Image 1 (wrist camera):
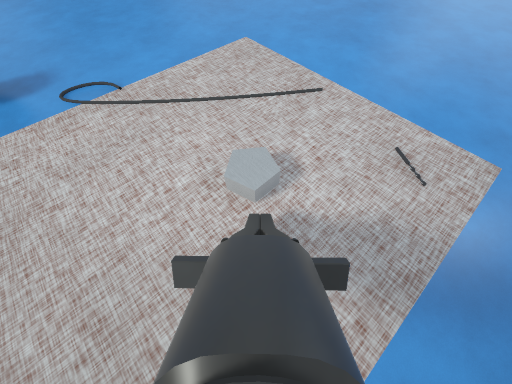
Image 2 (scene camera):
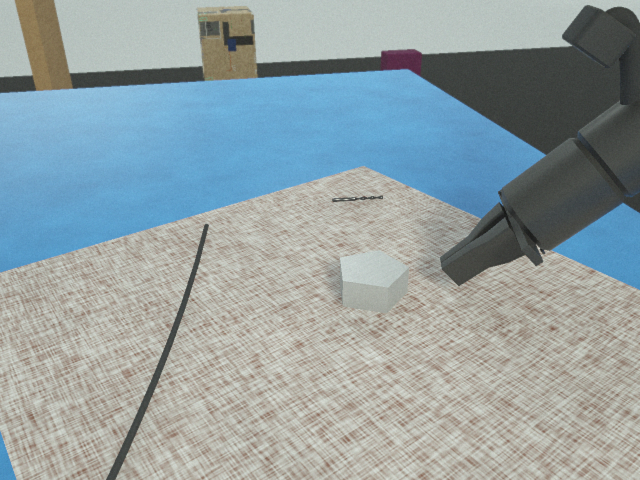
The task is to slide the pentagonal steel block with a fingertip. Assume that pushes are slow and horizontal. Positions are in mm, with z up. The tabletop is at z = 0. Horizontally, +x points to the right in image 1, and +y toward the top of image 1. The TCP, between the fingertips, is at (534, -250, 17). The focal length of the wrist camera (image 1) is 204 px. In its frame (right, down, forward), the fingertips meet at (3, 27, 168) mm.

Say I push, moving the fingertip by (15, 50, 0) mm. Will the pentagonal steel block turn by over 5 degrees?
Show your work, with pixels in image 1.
The push goes from (260, 225) to (275, 175).
In image 1, it goes mostly up.
The center of mass is at (251, 172).
The push's line passes right of the center of mass.
Pushing up, right of the center of mass, turns it counterclockwise.
Answer: Yes

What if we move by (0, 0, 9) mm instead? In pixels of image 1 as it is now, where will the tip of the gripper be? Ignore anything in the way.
(260, 220)
